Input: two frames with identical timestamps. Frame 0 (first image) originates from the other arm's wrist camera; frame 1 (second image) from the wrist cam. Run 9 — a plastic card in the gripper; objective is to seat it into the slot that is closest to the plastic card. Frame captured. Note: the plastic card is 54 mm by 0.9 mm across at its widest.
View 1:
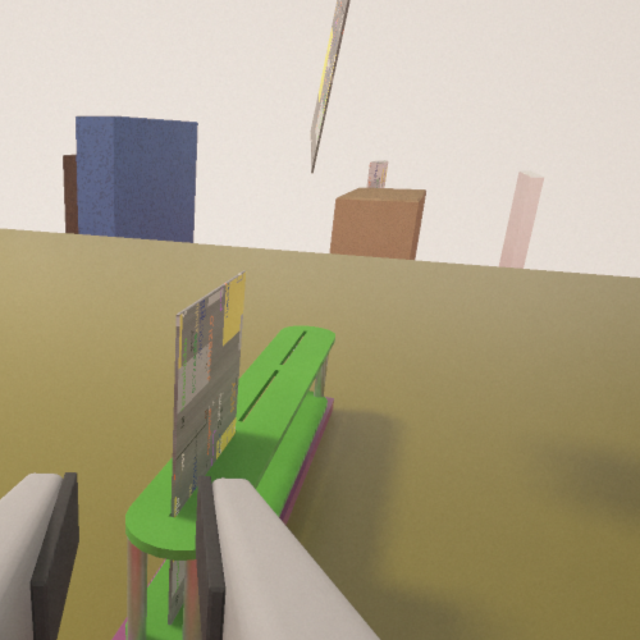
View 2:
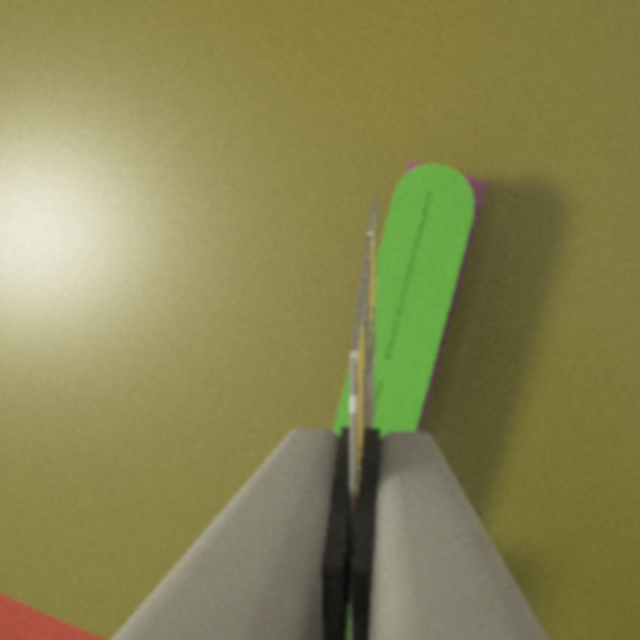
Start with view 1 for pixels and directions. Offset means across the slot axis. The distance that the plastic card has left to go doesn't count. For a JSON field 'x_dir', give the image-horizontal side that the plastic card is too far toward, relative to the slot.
left
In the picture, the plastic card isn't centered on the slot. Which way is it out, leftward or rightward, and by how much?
Leftward, 1.0 mm
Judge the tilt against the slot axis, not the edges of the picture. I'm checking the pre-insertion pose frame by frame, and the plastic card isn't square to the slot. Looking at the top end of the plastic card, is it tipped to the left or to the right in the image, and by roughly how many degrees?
To the right, about 6°
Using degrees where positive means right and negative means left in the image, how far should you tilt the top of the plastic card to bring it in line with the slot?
-6°
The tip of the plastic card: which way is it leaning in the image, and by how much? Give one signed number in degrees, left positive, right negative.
6°
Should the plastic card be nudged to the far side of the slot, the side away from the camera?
Yes
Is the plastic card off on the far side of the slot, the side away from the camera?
No
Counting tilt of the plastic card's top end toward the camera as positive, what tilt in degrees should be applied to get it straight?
-16°
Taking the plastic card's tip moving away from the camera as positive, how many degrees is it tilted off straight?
16°
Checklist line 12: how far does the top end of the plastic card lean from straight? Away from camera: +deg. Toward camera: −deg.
-16°
